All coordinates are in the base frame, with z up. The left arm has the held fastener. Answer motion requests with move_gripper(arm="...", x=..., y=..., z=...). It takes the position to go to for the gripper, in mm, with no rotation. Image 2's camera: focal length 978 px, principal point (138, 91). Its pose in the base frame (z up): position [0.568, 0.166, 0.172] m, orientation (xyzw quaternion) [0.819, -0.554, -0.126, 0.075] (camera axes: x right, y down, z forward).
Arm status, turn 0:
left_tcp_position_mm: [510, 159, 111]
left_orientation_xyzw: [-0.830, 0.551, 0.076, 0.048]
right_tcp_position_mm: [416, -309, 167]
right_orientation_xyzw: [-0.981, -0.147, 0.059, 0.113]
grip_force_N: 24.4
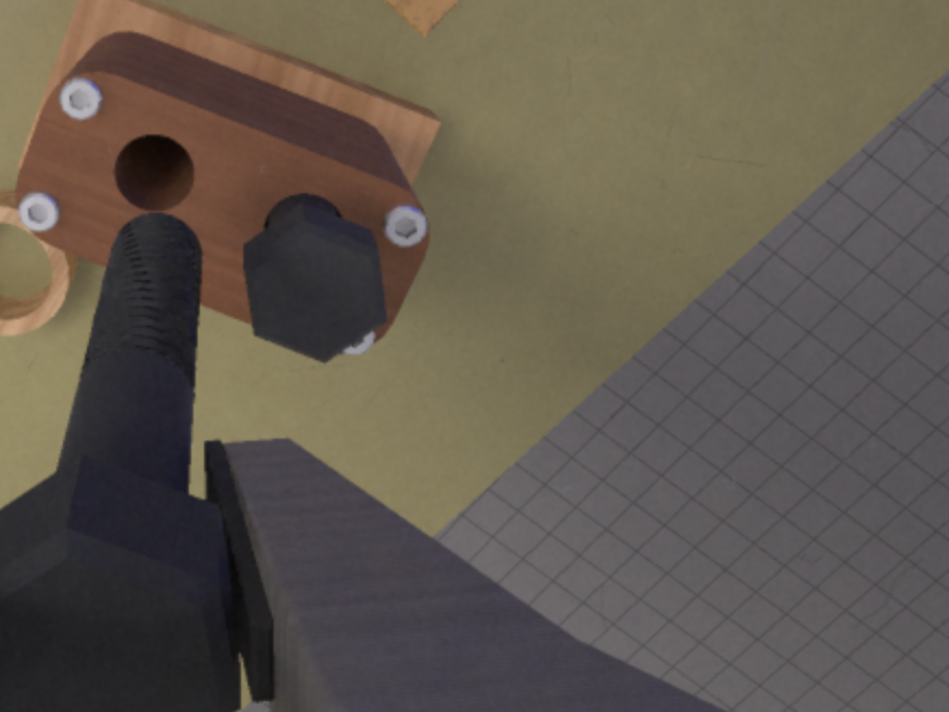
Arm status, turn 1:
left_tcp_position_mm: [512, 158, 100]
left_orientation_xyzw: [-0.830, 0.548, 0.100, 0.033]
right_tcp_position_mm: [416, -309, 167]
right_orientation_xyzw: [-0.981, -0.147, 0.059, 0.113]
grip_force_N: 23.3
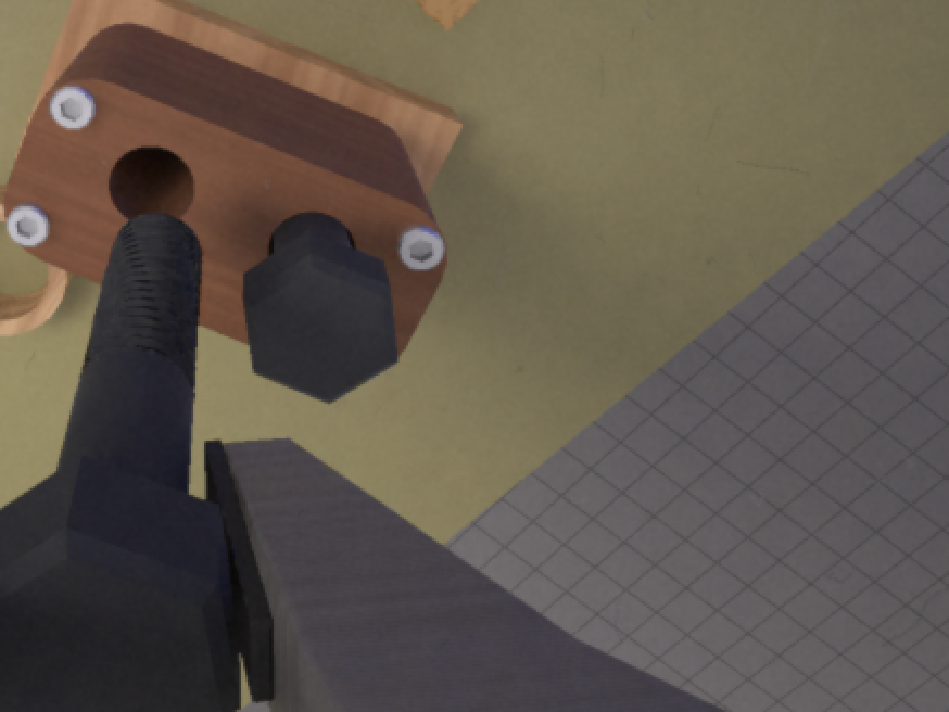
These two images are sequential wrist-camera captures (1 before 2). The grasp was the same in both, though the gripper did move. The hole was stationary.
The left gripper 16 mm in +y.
move_gripper(arm="left", x=512, y=174, z=100)
